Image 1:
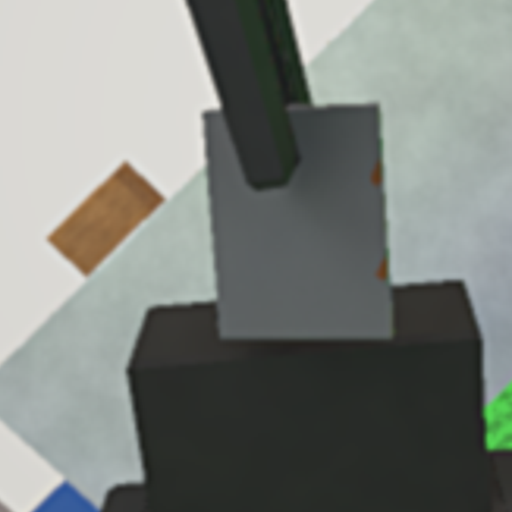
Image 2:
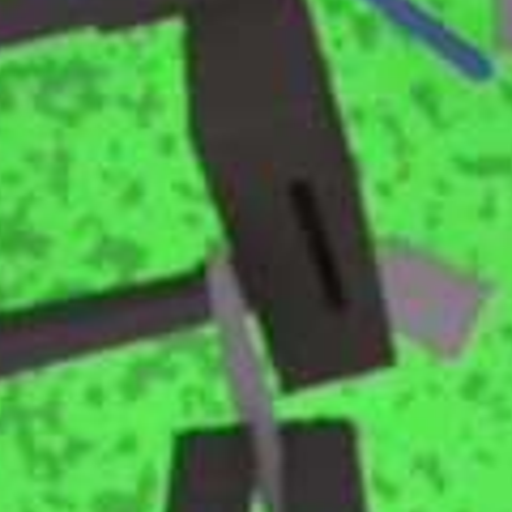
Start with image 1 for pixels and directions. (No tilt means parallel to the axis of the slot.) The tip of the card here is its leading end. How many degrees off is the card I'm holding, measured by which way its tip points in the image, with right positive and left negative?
-2°
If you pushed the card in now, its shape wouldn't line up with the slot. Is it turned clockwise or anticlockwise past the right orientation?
It's turned clockwise past it.
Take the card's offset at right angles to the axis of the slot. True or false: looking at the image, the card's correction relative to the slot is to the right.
False
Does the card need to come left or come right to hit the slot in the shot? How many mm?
Left, 0.8 mm
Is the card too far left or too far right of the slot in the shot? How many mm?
Right, 0.8 mm
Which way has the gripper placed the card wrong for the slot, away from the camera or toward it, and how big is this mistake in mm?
Toward the camera, 15.0 mm.
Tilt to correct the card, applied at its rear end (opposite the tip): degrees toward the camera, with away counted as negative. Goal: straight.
9°
